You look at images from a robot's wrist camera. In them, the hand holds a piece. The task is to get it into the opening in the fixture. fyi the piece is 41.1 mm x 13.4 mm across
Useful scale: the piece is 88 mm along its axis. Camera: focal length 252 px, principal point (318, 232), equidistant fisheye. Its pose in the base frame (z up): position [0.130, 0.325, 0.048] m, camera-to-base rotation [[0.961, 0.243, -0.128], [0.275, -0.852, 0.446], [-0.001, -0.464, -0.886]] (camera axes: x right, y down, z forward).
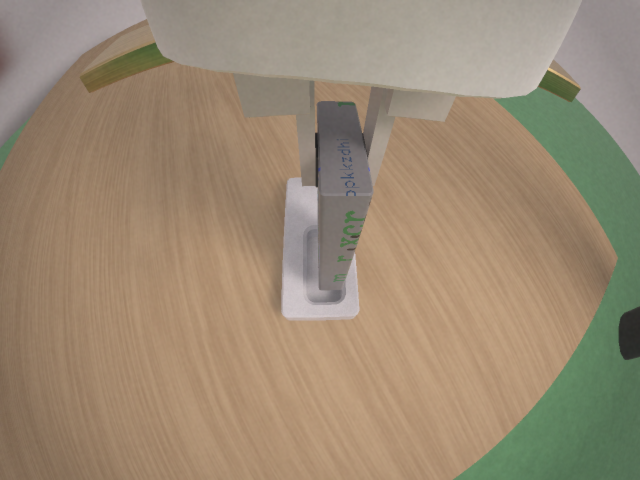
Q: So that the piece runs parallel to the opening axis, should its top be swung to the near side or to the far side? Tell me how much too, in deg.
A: 0 degrees
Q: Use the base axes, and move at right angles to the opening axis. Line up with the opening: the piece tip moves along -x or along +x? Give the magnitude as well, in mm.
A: -x, 3 mm
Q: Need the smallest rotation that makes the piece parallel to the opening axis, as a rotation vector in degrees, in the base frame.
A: [0, 0, 0]
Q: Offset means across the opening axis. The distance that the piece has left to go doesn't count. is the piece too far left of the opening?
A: no
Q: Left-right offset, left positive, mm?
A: -3 mm
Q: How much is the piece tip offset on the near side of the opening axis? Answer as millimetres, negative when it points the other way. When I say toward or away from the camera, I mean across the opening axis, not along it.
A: -1
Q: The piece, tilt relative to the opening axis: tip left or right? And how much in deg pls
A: 0 degrees
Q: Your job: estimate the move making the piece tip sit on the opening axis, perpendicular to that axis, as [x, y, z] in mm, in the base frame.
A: [-3.0, -1.3, 0.0]
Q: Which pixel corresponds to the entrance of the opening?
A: (323, 262)
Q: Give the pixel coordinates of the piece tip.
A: (329, 256)
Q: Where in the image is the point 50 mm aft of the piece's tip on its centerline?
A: (334, 209)
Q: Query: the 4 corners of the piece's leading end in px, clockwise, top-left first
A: (318, 226), (338, 226), (341, 289), (319, 289)
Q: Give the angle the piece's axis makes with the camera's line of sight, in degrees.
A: 23 degrees
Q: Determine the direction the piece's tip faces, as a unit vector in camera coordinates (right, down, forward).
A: [0.00, 0.47, 0.89]
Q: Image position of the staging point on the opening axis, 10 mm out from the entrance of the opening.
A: (323, 256)
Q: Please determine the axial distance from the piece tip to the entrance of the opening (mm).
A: 9 mm
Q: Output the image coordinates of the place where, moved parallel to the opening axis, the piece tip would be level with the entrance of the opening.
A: (328, 261)
